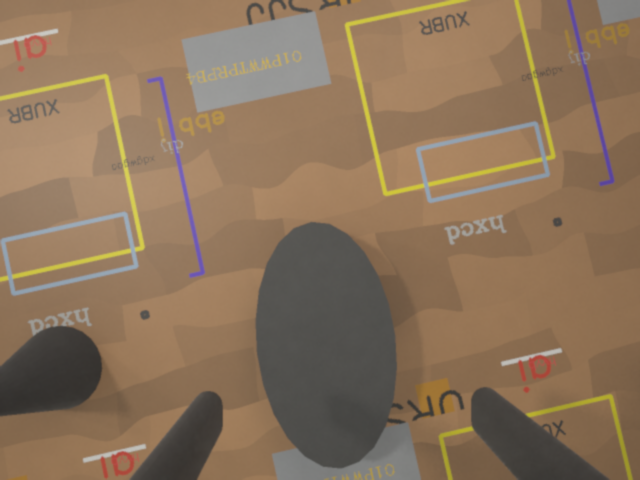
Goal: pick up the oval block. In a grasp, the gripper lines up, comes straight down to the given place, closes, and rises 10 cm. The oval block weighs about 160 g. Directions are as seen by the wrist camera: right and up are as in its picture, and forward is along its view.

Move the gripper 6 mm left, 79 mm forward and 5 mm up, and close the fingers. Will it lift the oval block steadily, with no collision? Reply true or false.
true
